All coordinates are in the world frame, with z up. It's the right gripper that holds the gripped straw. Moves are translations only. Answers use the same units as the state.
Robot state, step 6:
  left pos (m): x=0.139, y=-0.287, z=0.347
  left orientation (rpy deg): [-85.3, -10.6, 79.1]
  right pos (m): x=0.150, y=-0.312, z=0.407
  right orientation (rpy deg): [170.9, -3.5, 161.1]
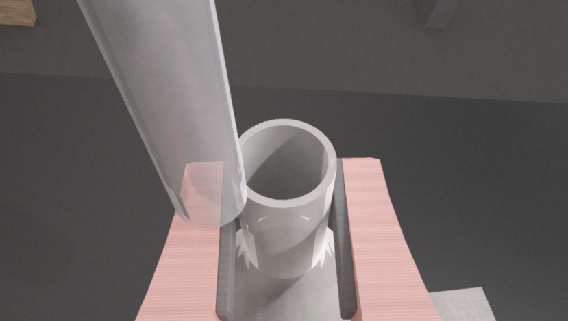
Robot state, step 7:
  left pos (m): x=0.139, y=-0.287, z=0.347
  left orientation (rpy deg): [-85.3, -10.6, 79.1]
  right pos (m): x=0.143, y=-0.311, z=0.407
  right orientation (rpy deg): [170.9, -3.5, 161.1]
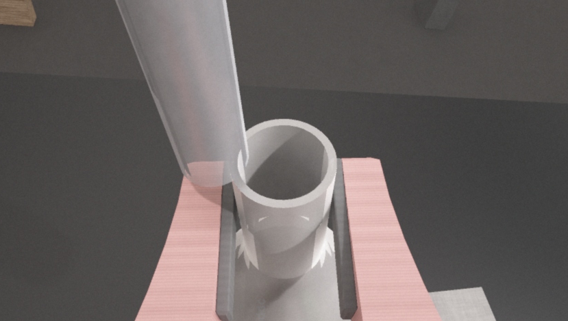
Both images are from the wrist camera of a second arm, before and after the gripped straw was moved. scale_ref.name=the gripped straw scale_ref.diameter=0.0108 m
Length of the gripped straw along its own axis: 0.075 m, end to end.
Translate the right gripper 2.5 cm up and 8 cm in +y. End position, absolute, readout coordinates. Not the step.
x=0.143, y=-0.231, z=0.432
